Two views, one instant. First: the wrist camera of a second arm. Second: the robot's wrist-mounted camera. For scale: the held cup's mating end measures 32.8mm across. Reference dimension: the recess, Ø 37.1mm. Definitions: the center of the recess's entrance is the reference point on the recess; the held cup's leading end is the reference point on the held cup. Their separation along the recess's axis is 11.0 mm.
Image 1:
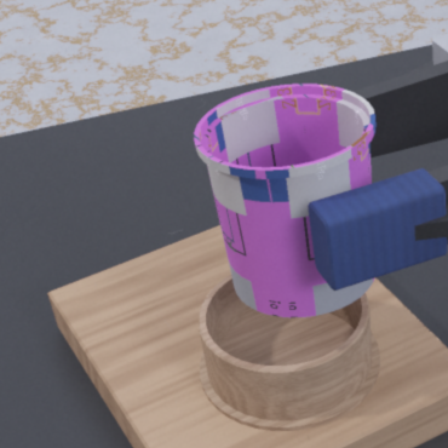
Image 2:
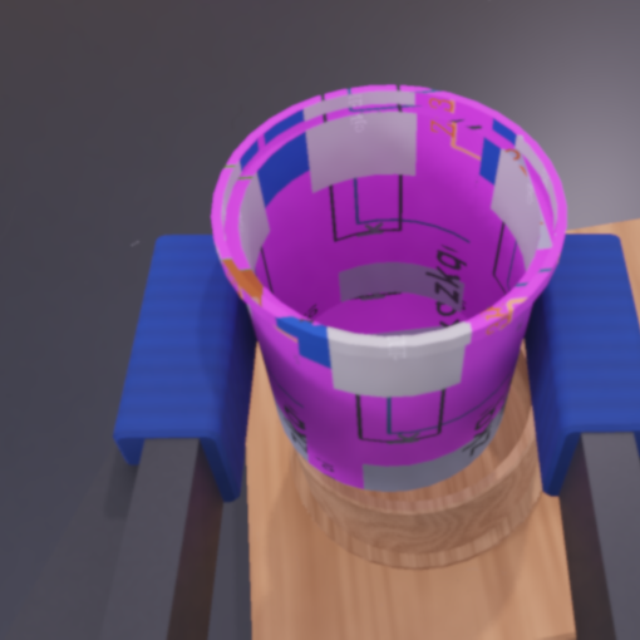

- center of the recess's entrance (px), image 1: (283, 311)
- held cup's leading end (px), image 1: (304, 274)
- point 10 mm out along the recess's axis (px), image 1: (279, 278)
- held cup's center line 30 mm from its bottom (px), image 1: (289, 158)
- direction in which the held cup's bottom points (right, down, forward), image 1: [0.09, 0.78, 0.62]
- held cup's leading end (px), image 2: (391, 382)
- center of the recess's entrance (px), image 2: (412, 388)
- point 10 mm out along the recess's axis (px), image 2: (407, 353)
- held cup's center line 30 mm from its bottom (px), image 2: (390, 247)
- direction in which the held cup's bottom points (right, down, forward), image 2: [-0.03, 0.63, 0.78]
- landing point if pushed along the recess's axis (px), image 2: (398, 419)
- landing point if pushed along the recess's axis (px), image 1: (308, 309)

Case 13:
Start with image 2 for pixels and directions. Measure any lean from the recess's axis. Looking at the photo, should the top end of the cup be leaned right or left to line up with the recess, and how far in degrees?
Left, 5°

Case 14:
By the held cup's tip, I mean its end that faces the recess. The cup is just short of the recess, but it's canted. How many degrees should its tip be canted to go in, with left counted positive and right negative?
-5°

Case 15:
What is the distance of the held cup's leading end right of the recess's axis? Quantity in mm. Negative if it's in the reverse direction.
-3

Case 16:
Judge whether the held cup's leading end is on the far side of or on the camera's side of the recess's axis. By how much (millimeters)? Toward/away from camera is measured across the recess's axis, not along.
camera's side, 5 mm

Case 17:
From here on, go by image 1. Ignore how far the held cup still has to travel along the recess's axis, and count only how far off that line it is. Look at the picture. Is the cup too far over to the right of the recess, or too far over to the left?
right
